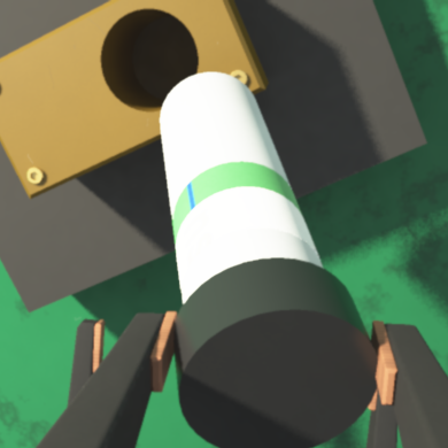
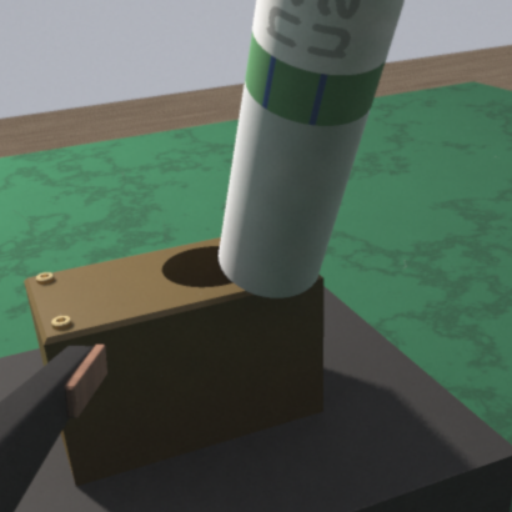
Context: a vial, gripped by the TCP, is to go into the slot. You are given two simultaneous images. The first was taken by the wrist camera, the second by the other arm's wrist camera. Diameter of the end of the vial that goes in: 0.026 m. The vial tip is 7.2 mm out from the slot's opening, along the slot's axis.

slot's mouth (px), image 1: (149, 61)
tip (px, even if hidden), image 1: (209, 118)
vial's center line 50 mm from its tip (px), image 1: (234, 217)
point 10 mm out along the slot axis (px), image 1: (142, 61)
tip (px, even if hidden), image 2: (268, 262)
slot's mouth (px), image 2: (209, 265)
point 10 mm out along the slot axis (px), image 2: (206, 232)
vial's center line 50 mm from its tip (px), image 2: (309, 87)
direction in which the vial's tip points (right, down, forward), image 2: [-0.12, 0.65, 0.75]
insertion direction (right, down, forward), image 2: [0.06, 0.87, 0.49]
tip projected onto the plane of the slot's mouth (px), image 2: (269, 287)
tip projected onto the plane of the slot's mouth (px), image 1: (211, 116)

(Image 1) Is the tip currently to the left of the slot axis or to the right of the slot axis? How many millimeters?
right, 17 mm

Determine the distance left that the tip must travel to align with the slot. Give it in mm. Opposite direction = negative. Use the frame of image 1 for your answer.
17

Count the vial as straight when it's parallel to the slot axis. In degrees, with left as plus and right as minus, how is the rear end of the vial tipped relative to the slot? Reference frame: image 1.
-11°

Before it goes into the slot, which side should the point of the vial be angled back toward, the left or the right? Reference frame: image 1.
It should be angled back toward the right.

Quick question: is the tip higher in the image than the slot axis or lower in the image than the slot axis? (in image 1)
lower

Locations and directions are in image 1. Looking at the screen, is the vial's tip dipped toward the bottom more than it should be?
No

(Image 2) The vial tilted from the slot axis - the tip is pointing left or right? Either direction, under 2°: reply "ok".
left

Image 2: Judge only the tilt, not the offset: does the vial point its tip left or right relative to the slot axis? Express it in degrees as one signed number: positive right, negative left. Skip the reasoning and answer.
-10
